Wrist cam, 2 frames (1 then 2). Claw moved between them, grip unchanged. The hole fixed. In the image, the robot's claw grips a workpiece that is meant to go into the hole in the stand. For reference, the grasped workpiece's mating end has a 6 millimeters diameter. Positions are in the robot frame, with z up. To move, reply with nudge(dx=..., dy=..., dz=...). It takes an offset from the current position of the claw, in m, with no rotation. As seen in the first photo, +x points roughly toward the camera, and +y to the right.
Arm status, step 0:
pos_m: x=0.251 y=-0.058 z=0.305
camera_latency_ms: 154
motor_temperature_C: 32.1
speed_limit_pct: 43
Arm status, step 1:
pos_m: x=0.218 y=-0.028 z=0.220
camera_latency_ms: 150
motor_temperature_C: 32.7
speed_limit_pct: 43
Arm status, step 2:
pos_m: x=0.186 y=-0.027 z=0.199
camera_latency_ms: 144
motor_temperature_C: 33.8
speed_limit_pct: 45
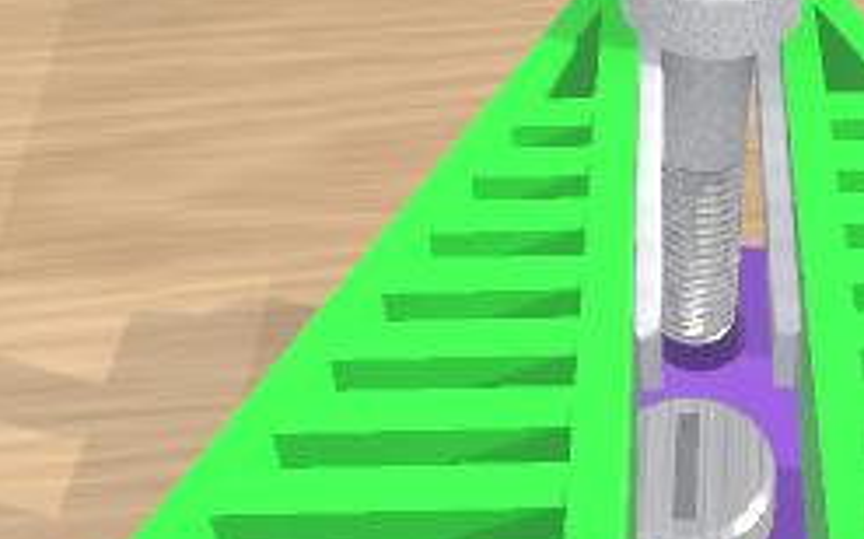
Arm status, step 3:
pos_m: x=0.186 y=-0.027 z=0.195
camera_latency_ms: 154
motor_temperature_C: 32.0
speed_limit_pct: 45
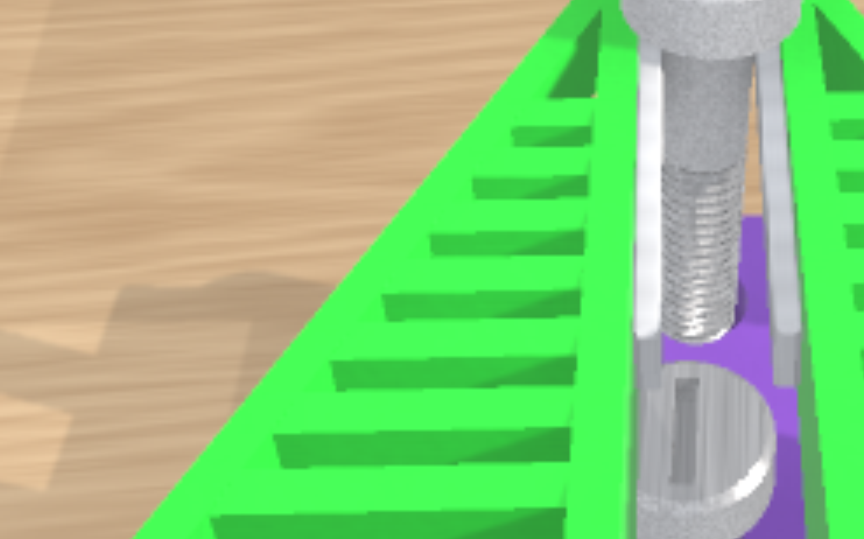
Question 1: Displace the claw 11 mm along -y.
nudge(dx=0.000, dy=-0.011, dz=0.000)
